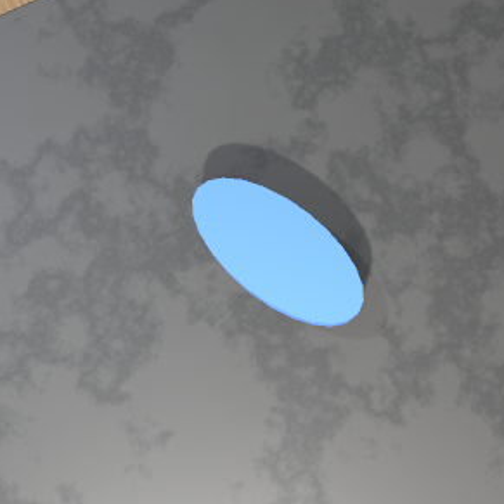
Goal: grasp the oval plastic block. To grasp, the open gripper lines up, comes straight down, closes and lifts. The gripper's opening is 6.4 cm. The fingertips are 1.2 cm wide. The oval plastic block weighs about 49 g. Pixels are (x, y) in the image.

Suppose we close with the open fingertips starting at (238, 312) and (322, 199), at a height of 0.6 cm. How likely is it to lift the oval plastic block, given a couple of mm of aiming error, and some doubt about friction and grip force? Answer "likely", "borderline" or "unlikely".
likely
